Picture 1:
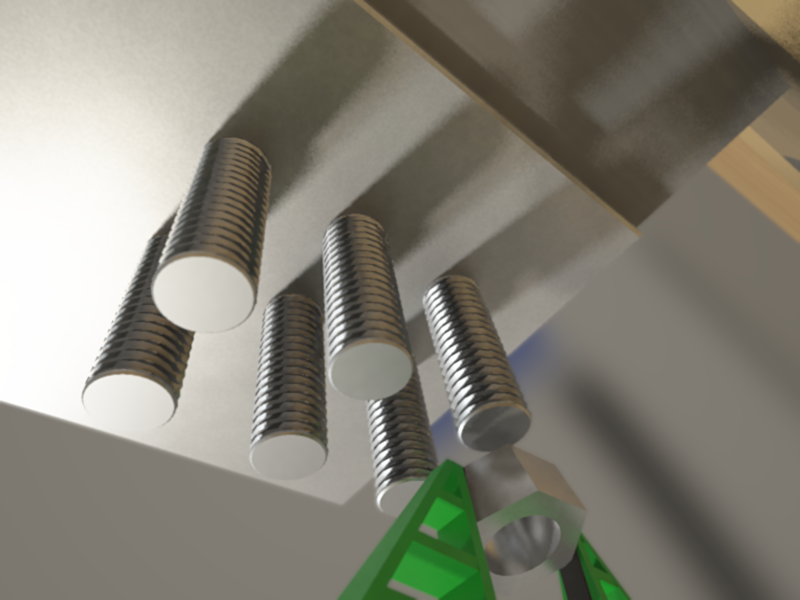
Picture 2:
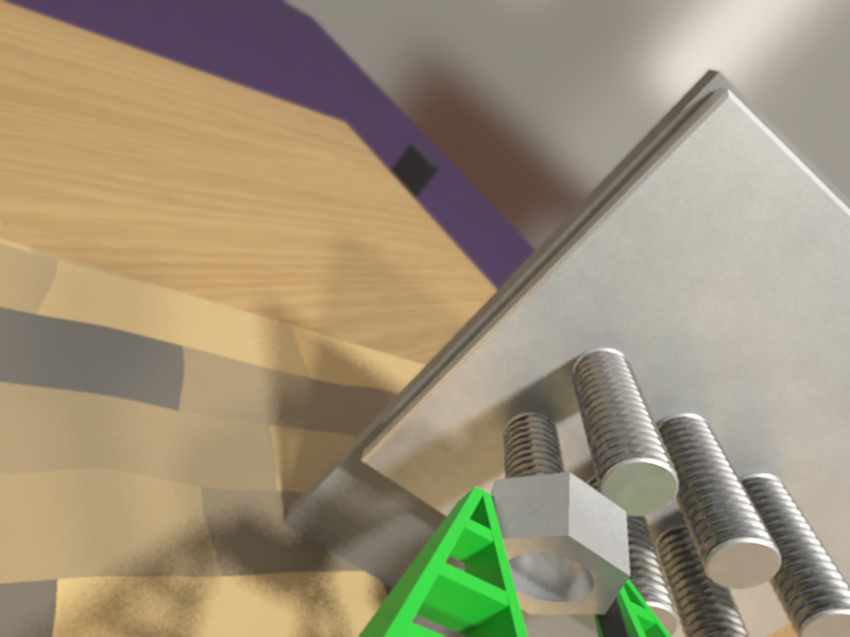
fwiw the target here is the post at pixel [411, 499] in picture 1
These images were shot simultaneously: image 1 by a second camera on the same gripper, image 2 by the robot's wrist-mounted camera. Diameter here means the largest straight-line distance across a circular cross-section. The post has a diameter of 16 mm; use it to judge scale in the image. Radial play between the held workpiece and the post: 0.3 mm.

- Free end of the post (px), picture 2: [639, 489]
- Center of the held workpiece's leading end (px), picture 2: [550, 515]
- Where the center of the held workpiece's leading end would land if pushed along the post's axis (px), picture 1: [490, 479]
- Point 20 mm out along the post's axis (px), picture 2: [666, 571]
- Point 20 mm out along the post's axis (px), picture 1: [425, 589]

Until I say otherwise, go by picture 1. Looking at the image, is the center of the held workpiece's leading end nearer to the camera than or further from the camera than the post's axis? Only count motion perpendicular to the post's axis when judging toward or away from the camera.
Nearer

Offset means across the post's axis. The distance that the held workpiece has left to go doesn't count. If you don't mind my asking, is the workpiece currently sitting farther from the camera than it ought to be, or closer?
closer
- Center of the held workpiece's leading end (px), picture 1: [494, 495]

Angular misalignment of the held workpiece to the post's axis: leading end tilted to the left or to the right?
Left

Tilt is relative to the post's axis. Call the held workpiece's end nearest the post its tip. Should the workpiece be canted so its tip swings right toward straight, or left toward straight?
Right
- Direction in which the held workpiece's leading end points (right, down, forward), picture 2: [0.21, -0.60, 0.77]

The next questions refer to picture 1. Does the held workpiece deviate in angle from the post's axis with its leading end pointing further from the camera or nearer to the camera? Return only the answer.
Further

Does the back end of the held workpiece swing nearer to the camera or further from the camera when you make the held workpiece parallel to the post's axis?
Further
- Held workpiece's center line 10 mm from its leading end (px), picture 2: [548, 560]
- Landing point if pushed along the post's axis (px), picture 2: [548, 500]
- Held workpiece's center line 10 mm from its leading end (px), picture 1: [514, 532]

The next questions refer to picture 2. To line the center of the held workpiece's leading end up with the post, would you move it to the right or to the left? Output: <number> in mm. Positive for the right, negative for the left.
18

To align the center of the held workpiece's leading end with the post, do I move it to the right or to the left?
Right
